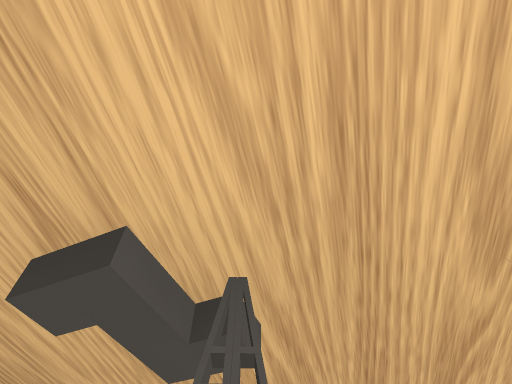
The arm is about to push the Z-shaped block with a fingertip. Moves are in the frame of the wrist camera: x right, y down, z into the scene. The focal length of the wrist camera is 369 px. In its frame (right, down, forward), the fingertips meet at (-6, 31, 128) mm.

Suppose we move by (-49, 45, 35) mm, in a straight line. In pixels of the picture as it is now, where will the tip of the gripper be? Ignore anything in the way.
(131, 363)

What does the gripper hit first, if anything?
The Z-shaped block
